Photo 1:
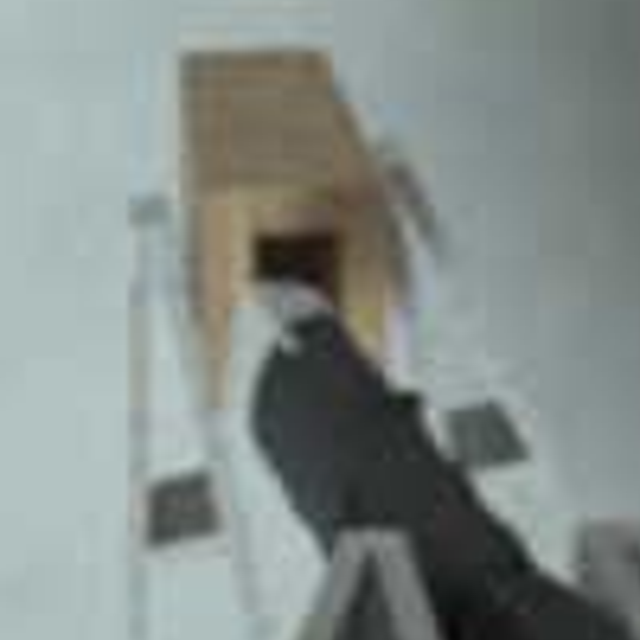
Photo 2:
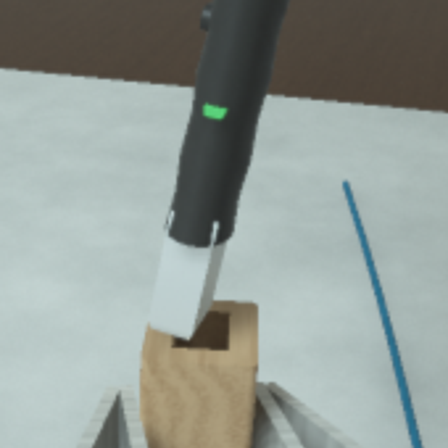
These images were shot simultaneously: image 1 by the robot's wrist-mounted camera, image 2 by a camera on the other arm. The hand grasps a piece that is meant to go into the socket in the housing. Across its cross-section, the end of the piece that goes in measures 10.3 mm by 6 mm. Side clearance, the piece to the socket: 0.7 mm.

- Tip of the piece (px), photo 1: [262, 338]
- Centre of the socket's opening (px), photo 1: [296, 299]
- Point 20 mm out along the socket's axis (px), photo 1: [322, 389]
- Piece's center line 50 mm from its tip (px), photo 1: [453, 603]
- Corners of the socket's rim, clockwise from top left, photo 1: [251, 234], [341, 229], [341, 363], [253, 367]
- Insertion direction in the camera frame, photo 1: [-0.03, -0.43, 0.90]
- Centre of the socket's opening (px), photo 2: [201, 329]
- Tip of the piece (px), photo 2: [178, 320]
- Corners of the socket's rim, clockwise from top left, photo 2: [177, 309], [230, 312], [228, 350], [171, 347]
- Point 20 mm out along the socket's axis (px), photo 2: [209, 189]
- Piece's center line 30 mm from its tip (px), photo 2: [229, 98]
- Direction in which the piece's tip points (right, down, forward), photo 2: [-0.13, 0.86, 0.50]
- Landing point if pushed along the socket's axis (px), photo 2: [178, 336]
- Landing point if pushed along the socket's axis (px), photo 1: [260, 328]
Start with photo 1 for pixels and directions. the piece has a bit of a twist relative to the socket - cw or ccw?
cw
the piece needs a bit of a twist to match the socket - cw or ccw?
ccw
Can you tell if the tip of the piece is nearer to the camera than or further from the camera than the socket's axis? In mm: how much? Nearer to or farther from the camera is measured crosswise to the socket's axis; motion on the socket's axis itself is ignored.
Further, 1.7 mm
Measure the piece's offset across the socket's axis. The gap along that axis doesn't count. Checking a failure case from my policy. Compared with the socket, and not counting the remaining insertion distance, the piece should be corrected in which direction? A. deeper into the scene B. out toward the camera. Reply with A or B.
B
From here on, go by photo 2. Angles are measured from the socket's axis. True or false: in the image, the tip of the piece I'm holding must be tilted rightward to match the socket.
True
